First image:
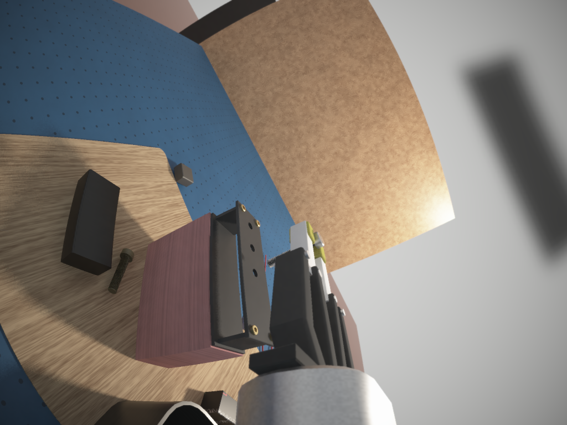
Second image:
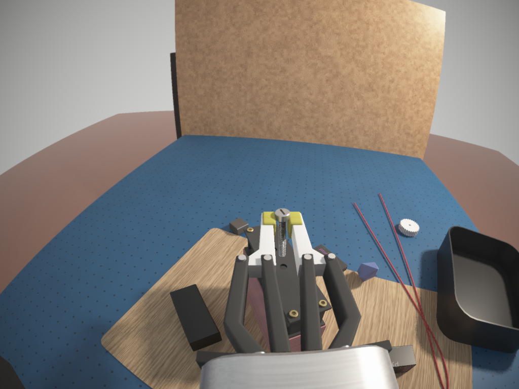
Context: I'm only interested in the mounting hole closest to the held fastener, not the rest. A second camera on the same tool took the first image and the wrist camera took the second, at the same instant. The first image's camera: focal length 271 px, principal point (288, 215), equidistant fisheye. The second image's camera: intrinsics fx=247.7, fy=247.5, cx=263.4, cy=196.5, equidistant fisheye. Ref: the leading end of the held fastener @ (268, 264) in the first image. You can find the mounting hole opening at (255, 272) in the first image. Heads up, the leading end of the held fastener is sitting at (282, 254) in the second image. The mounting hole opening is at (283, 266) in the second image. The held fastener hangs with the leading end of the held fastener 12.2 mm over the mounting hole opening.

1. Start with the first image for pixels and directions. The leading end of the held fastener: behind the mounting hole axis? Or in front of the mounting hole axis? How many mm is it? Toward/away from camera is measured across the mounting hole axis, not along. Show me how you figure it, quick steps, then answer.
The first image: tip at (268, 264), mounting hole at (255, 272)
The second image: tip at (282, 254), mounting hole at (283, 266)
Let g be the gap along the axis, d the offset away from the first image's camera, and s the offset downward in the first image
s ≈ -2.4 mm
In the first image it looks 11.5 mm out along the axis: 0.91 g + 0.41 d = 11.5
In the second image it looks -1.7 mm across the axis (right is positive): 0.49 d + 0.87 s = -1.7
Solving: g = 12.3 mm, d = 0.8 mm
Answer: 0.8 mm behind

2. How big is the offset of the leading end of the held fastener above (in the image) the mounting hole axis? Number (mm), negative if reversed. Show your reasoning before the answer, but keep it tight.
Tip at (268, 264), mounting hole at (255, 272)
Gap along the axis ≈ 12.2 mm
Pushed straight in, it lands at (254, 269)
Its miss has a component of 3.3 px toward the top of the picture
Scale that way ≈ 1.35 px/mm
Offset = 3.3 / 1.35 = 2.4 mm
Answer: 2.4

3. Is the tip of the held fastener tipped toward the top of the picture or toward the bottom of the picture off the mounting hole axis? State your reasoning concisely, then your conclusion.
Tip at (268, 264)
30 mm back along its center line: (305, 246)
If it were straight, that would be at (306, 249)
The difference has a component of 3.1 px toward the top of the picture
At about 1.43 px/mm, that's 3.1 / 1.43 = 2.2 mm
Its back end leans asin(2.2 / 30) = 4° that way, so its tip points toward the bottom of the picture
Answer: down
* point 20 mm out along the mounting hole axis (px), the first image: (279, 263)
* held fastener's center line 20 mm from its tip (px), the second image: (282, 236)
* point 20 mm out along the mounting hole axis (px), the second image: (284, 250)
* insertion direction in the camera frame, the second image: [-0.02, 0.85, 0.52]
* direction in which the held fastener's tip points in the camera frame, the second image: [0.04, 0.88, 0.48]
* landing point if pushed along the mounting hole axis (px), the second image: (281, 264)
